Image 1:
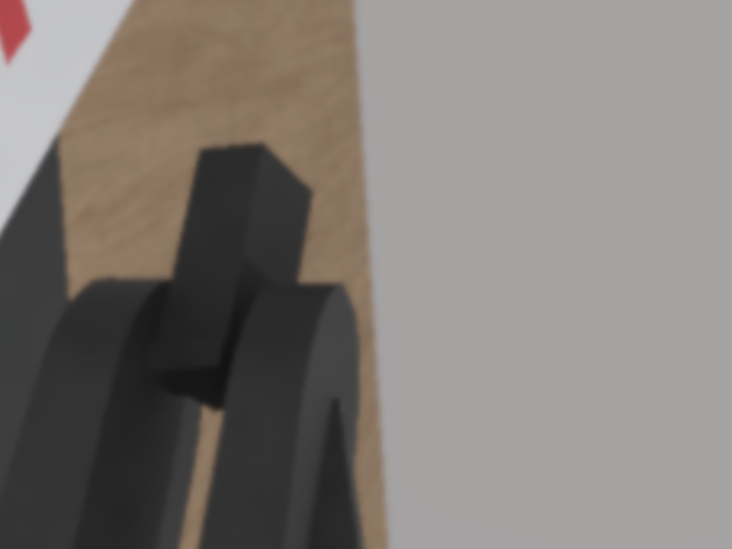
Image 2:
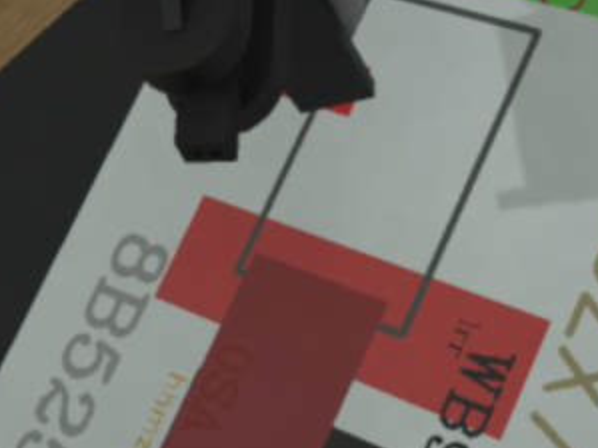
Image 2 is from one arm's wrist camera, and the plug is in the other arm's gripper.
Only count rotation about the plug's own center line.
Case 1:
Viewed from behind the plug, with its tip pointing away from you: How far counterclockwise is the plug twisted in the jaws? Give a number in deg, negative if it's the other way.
14.9
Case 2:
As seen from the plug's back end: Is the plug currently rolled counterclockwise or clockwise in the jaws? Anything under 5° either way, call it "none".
Counterclockwise
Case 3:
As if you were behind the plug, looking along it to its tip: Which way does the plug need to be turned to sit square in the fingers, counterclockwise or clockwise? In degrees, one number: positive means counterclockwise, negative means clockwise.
-14.9
